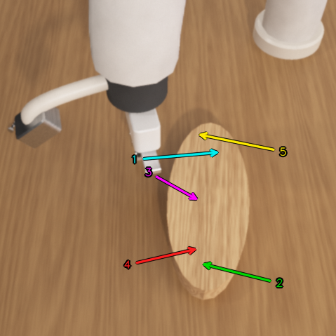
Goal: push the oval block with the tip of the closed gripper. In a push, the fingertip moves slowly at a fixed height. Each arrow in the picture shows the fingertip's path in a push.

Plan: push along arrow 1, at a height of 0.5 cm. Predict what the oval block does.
It slides, and turns clockwise by about 25° (seen from above).
